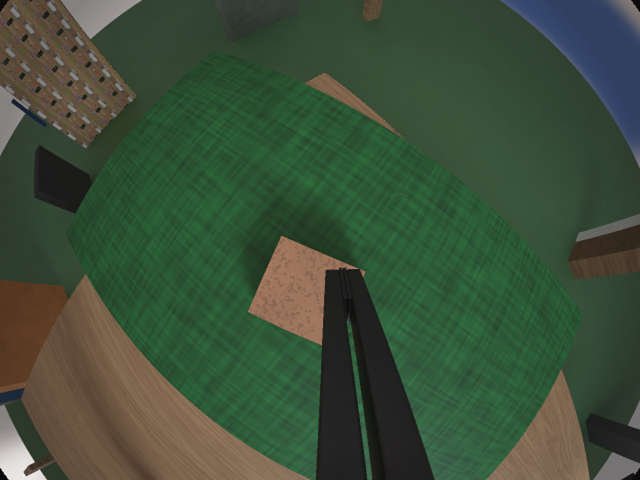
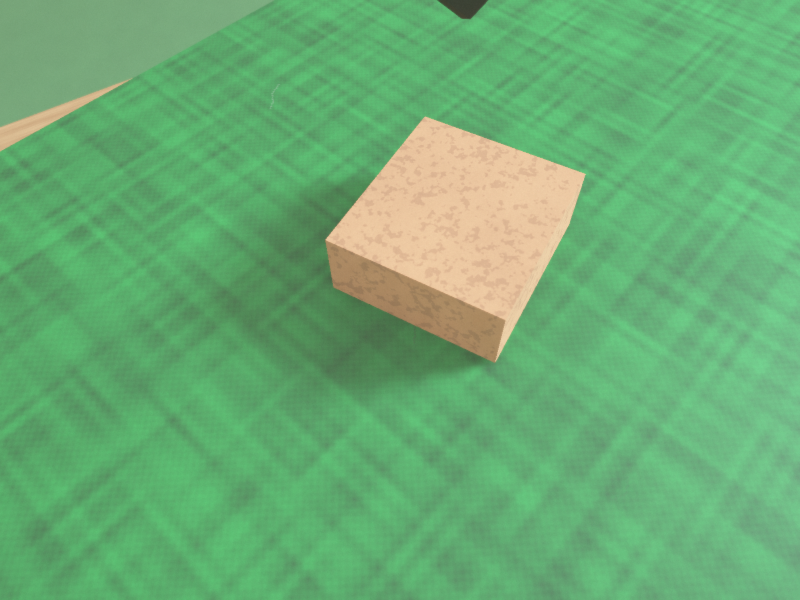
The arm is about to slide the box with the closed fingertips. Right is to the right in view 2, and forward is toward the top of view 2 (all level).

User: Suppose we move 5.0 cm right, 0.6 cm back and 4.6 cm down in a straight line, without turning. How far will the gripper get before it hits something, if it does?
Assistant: All the way
